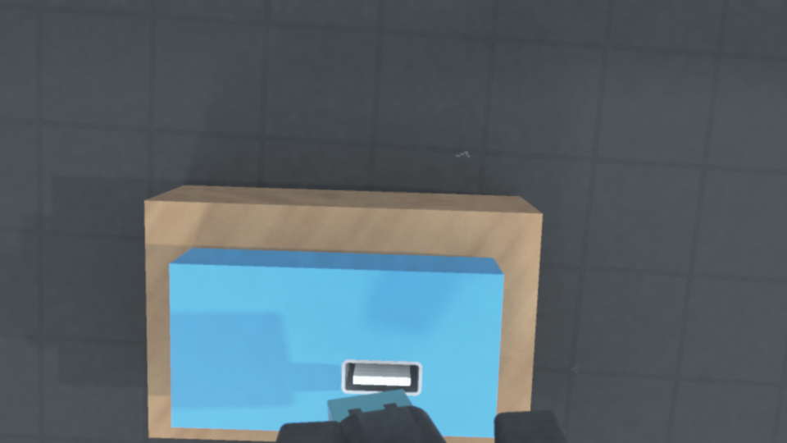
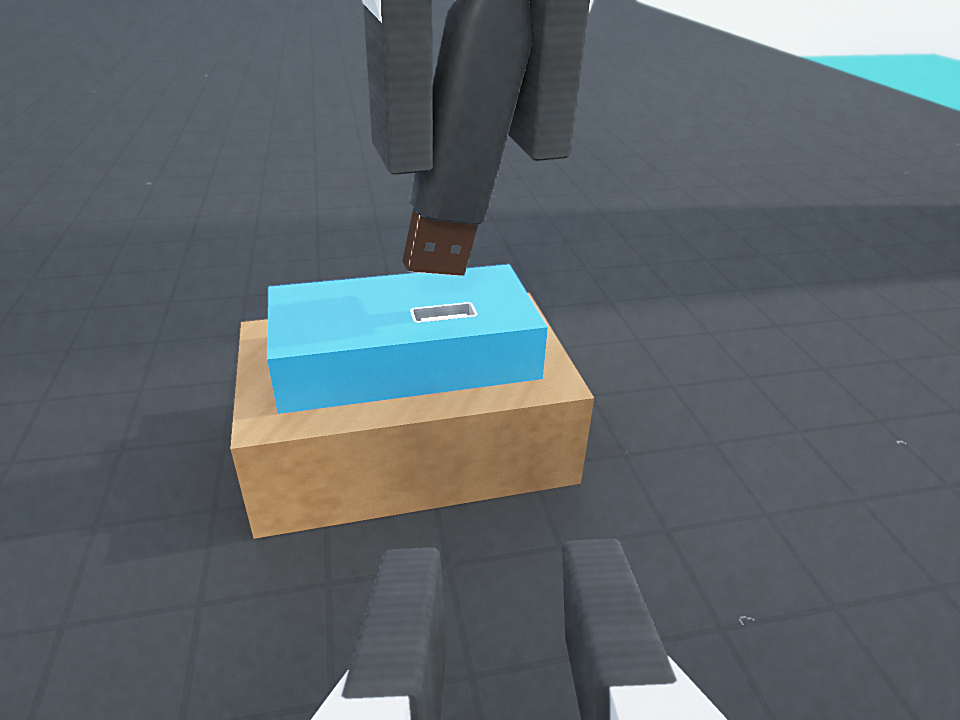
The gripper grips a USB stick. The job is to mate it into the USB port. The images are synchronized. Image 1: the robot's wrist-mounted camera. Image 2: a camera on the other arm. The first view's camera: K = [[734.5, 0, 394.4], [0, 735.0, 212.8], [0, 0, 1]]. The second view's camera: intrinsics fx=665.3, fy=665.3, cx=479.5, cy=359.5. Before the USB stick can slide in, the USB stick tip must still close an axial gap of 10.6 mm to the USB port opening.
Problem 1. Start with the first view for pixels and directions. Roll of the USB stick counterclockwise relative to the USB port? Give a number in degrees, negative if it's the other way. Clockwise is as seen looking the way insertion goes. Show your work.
Across its tip, its midline runs from (327, 413) to (404, 401)
Matched to the USB port, that would run from (327, 410) to (404, 405)
So it's rolled about 5° counterclockwise
Final answer: 5

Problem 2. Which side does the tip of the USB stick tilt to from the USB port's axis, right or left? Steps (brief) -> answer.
Tip at (366, 407)
10 mm back along its center line: (379, 436)
If it were straight, that would be at (363, 436)
The difference has a component of 16.3 px right
At about 7.13 px/mm, that's 16.3 / 7.13 = 2.3 mm
Its rear end leans asin(2.3 / 10) = 13° that way, so its tip points left
Final answer: Left

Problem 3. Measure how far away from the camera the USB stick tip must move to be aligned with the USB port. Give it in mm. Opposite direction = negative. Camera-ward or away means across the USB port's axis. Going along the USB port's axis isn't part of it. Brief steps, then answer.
The first view: tip at (366, 407), USB port at (381, 377)
The second view: tip at (433, 269), USB port at (443, 312)
Let g be the gap along the axis, d the offset away from the first view's camera, and s the offset to the right in the first view
s ≈ -2.1 mm
In the first view it looks 4.6 mm out along the axis: 0.36 g + 0.93 d + 0.02 s = 4.6
In the second view it looks 8.5 mm out along the axis: 0.86 g - 0.51 d + 0.08 s = 8.5
Solving: g = 10.6 mm, d = 0.9 mm
Final answer: -0.9
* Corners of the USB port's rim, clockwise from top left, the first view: (345, 362), (419, 364), (418, 392), (344, 390)
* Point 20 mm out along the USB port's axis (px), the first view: (378, 430)
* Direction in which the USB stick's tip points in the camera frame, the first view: [-0.23, -0.15, 0.96]
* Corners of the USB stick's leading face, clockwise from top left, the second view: (401, 261), (458, 266), (465, 276), (407, 272)
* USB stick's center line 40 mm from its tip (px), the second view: (483, 55)
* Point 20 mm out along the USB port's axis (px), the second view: (442, 222)
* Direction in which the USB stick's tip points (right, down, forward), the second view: [-0.25, 0.82, 0.51]
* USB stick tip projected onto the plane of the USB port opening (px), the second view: (434, 315)
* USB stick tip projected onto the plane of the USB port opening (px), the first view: (368, 381)

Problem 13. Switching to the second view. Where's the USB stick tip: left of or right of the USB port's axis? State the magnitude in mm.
Left, 2.0 mm

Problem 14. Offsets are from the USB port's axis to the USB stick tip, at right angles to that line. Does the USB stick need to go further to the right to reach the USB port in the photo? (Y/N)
Y

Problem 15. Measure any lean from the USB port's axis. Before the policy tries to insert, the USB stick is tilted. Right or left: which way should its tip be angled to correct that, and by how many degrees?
Right, 13 degrees
